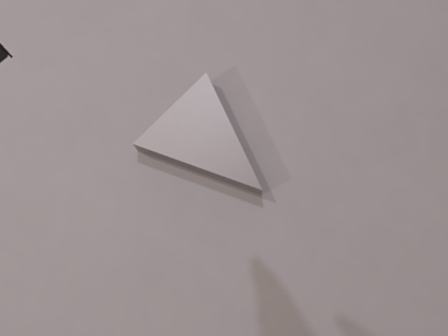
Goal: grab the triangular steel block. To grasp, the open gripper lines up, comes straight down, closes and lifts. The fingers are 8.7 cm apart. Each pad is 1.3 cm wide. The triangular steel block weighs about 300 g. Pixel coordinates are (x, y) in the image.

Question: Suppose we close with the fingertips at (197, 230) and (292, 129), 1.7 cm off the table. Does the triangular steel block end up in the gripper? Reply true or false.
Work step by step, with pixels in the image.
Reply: Way in: clear.
Between the pads: nothing. They close 0.3 cm short of it.
Answer: false
